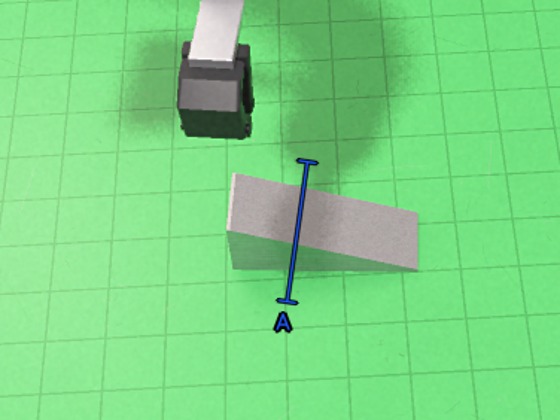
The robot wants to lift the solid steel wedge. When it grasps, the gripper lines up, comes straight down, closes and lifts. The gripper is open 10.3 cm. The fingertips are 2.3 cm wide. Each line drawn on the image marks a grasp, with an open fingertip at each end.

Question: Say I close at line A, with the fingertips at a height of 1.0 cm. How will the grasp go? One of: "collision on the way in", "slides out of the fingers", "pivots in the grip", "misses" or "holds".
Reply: holds
